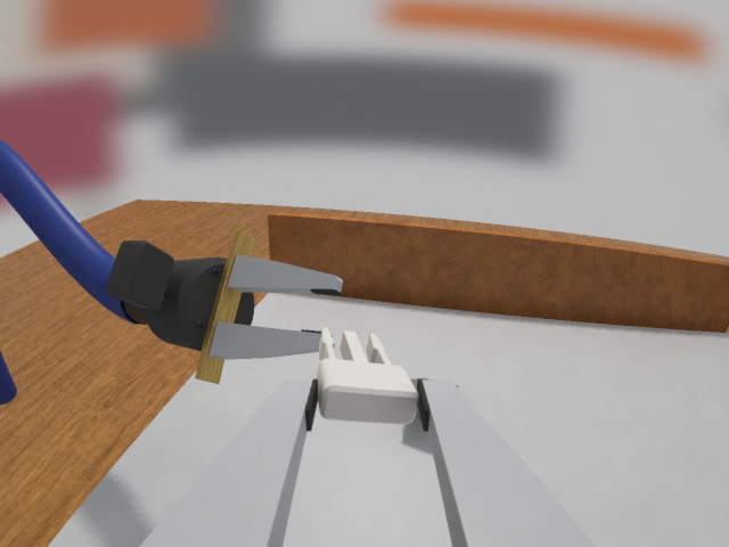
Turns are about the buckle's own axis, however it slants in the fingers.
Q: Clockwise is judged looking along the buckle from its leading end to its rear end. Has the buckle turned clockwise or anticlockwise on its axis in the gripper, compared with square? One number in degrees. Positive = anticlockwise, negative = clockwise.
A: +12
